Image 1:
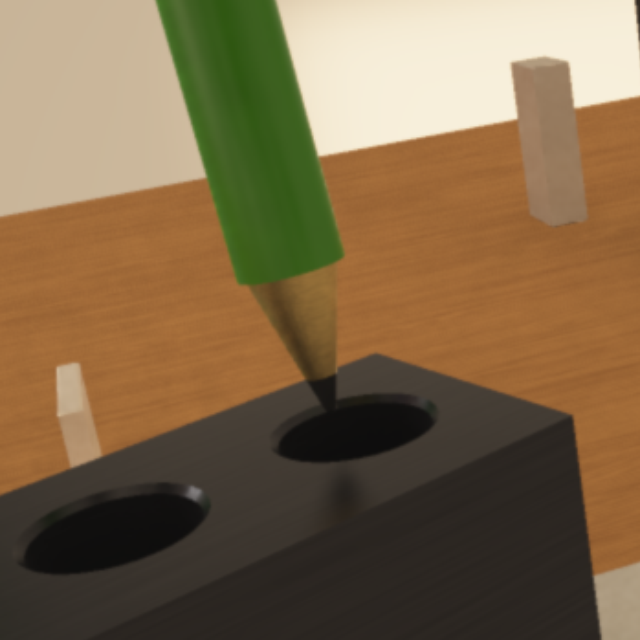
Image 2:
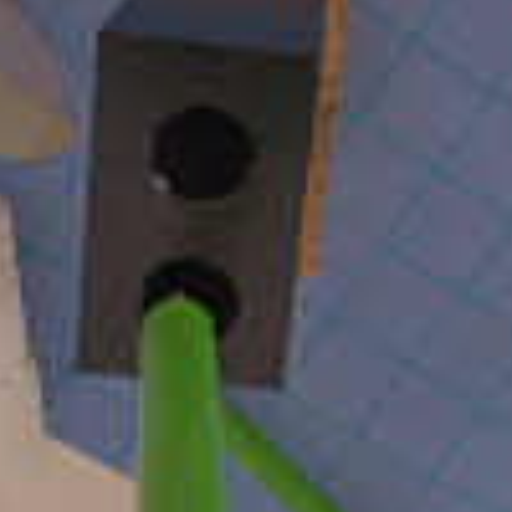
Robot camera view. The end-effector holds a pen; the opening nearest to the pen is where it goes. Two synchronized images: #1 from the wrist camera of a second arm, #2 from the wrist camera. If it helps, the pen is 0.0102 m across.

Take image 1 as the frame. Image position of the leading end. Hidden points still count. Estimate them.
[330, 409]
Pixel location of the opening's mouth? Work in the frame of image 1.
[354, 425]
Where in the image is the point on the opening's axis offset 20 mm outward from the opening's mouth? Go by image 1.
[318, 228]
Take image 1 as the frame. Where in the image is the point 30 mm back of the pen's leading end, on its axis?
[243, 97]
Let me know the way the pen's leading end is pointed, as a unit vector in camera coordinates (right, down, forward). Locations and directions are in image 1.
[0.23, 0.95, 0.22]
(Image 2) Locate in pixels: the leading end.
[176, 294]
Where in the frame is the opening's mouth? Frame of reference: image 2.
[188, 305]
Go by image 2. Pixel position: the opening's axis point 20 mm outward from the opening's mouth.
[172, 361]
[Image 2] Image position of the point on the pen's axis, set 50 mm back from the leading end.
[180, 453]
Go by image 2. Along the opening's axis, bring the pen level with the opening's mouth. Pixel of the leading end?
[179, 285]
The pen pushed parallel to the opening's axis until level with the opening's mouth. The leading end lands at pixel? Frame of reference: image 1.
[336, 441]
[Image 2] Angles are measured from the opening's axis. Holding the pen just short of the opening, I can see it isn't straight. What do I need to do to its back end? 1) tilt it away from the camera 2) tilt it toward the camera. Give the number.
1
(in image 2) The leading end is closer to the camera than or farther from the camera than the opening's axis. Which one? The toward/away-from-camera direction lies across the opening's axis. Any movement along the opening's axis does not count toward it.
Closer
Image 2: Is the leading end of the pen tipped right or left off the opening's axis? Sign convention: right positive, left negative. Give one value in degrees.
-7
